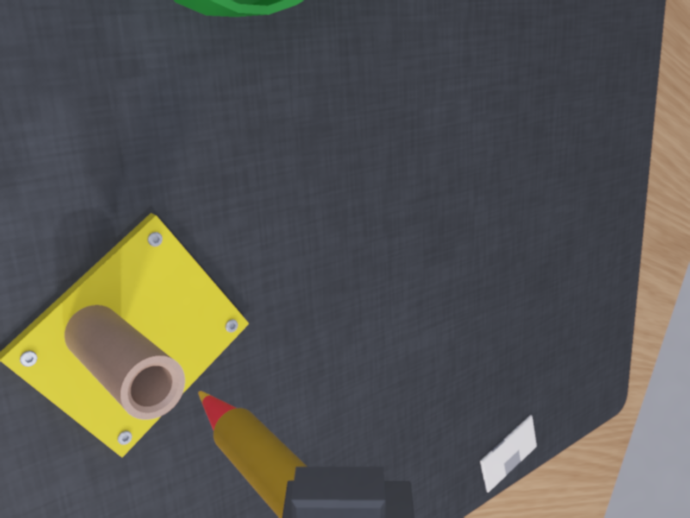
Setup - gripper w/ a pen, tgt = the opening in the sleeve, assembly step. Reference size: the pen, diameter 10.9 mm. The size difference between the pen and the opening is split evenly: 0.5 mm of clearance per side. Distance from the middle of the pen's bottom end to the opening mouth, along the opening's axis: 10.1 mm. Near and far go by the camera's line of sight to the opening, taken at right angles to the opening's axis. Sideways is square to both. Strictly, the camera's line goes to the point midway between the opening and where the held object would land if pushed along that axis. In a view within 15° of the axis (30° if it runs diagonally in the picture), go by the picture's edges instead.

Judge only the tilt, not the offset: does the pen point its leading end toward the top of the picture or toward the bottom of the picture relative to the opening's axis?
up
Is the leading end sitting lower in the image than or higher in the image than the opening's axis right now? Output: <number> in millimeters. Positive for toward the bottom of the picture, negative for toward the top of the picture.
-6.9
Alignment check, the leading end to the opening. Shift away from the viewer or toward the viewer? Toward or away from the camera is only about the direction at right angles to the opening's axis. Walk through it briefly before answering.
Leading end at (200,392), opening at (153,387)
Gap along the axis ≈ 10.1 mm
Pushed straight in, it lands at (183,378)
Its miss has a component of 16.0 px away from the viewer
Scale that way ≈ 3.07 px/mm
Offset = 16.0 / 3.07 = 5.2 mm
=> toward
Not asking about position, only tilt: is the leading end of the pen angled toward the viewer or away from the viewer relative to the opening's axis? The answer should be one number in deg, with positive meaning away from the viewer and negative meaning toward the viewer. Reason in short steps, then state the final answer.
Leading end at (200,392)
30 mm back along its center line: (248,443)
If it were straight, that would be at (259,442)
The difference has a component of 7.0 px toward the viewer
At about 3.24 px/mm, that's 7.0 / 3.24 = 2.2 mm
Its back end leans asin(2.2 / 30) = 4° that way, so its leading end points away from the viewer
=> 4
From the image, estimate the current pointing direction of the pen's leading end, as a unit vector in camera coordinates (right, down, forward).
[-0.54, -0.23, 0.81]
